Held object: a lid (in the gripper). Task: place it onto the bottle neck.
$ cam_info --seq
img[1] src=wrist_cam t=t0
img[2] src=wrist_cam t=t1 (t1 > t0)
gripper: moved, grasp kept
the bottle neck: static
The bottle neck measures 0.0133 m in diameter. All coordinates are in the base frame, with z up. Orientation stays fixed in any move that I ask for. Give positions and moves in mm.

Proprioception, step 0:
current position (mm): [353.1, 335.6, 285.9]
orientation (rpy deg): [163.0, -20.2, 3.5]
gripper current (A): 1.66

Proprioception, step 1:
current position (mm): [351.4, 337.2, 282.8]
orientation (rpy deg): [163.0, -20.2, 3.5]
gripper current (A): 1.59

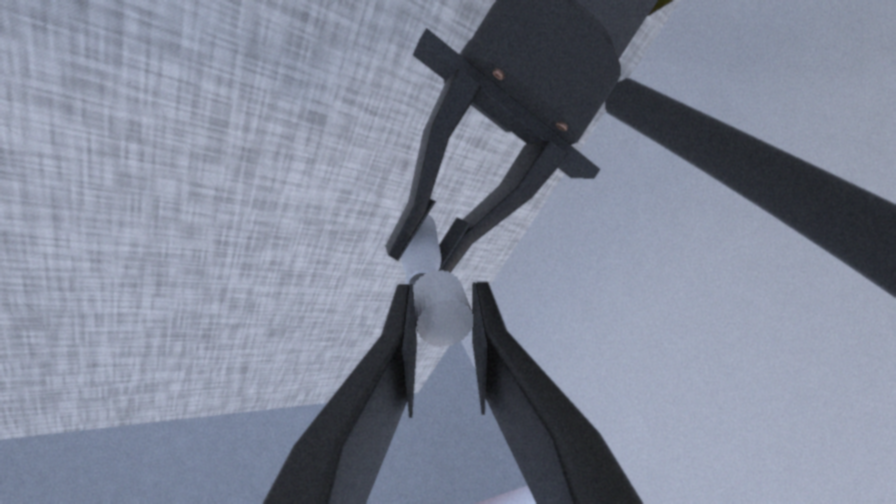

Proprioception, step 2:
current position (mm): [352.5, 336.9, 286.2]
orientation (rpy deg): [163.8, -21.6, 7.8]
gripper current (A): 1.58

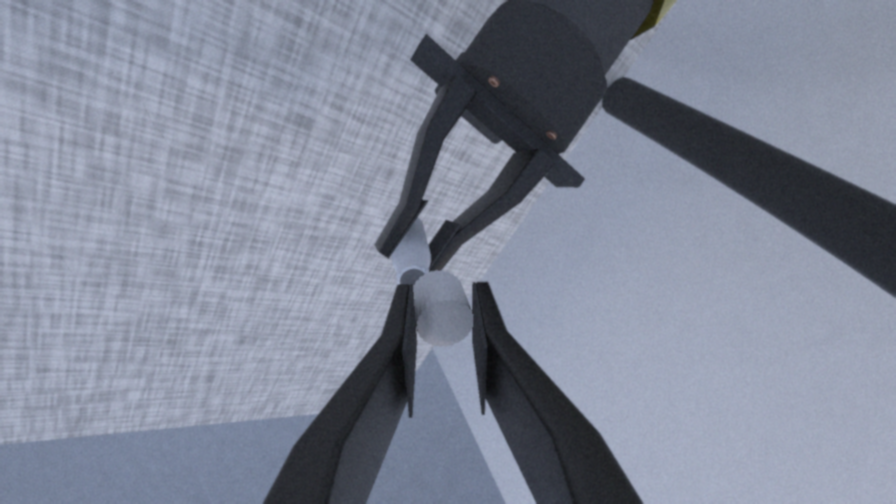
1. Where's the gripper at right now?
[352.5, 336.9, 286.2]
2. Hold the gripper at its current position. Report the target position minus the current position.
[0.0, 0.0, 0.0]
